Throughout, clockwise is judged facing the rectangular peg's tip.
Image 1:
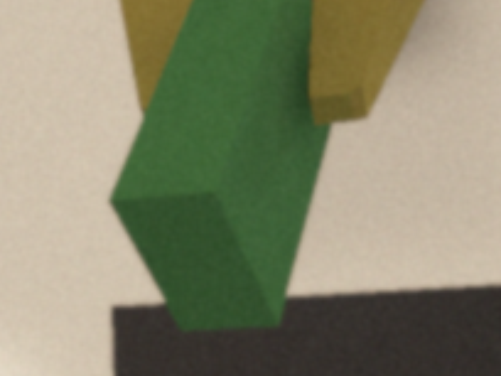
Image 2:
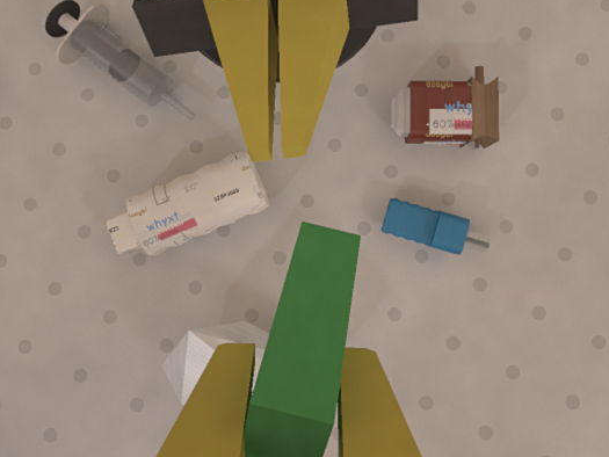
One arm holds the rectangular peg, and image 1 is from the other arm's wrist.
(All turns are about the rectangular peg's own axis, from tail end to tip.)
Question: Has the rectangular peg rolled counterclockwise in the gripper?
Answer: yes
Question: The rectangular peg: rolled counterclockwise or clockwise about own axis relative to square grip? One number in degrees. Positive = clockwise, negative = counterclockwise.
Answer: -7
